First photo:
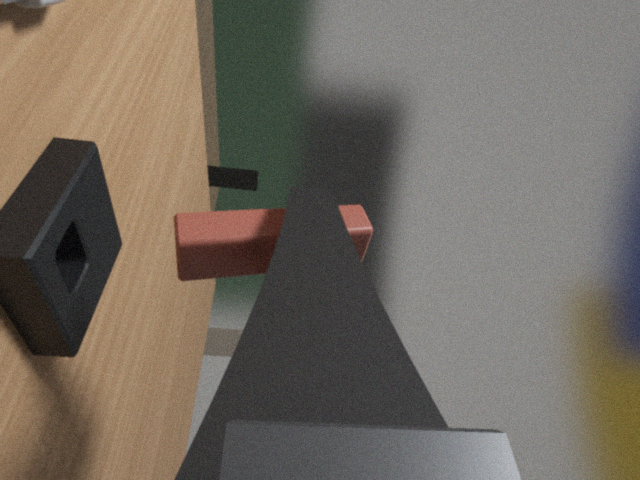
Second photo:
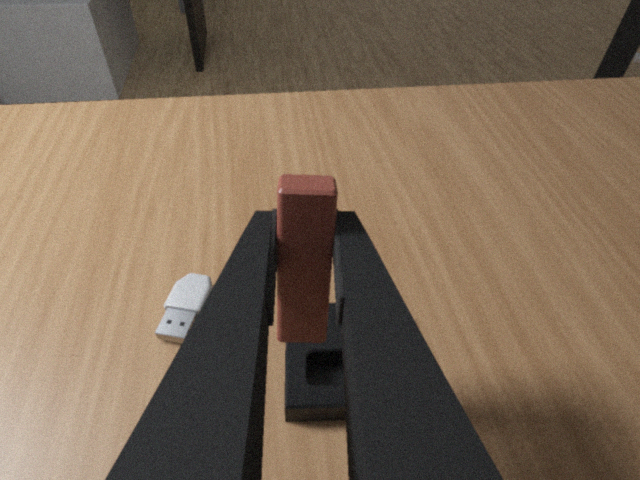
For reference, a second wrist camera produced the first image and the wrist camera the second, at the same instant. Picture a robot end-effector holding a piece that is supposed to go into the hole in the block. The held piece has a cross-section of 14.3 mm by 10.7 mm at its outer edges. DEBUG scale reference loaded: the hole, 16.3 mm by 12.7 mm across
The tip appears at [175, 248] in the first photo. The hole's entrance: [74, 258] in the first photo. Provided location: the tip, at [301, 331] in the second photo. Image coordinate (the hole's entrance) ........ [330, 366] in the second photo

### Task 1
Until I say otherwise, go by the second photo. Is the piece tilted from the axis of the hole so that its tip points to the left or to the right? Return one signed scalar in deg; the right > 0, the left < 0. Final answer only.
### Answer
-1
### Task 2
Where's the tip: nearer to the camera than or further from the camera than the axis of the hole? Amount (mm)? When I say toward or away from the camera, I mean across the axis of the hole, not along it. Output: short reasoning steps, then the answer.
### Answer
The second photo: tip at [301, 331], hole at [330, 366]
The first photo: tip at [175, 248], hole at [74, 258]
Let g be the gap along the axis, d the offset away from the second photo's camera, and s the offset to the right in the second photo
s ≈ -9.8 mm
In the second photo it looks 9.1 mm out along the axis: 0.48 g + 0.88 d + 0.06 s = 9.1
In the first photo it looks 20.6 mm out along the axis: 0.92 g + 0.26 d + 0.28 s = 20.6
Solving: g = 26.3 mm, d = -3.3 mm
Final answer: nearer, 3.3 mm
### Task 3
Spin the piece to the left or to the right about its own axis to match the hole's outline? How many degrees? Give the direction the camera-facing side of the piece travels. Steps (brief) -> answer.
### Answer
Across its tip, its midline runs from [280, 331] to [322, 332]
Matched to the hole, that would run from [280, 331] to [322, 331]
So it's rolled about 1° to the left
Final answer: right, 1°
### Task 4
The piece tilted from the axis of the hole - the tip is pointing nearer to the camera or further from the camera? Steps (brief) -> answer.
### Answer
Tip at [301, 331]
30 mm back along its center line: [305, 245]
If it were straight, that would be at [300, 264]
The difference has a component of 22.1 px further from the camera
At about 2.9 px/mm, that's 22.1 / 2.9 = 7.6 mm
Its tail end leans asin(7.6 / 30) = 15° that way, so its tip points nearer to the camera
Final answer: nearer
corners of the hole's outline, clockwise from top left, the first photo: [75, 217], [90, 260], [72, 298], [54, 255]
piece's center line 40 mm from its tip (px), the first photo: [334, 236]
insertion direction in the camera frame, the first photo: [-0.99, -0.09, -0.11]
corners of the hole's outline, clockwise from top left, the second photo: [306, 350], [352, 349], [356, 383], [307, 384]
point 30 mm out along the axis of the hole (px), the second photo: [335, 316]
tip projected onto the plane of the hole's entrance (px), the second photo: [301, 374]
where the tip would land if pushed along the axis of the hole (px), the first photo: [58, 237]
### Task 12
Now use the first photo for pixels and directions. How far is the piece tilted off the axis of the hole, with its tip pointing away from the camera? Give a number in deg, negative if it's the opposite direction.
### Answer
-11
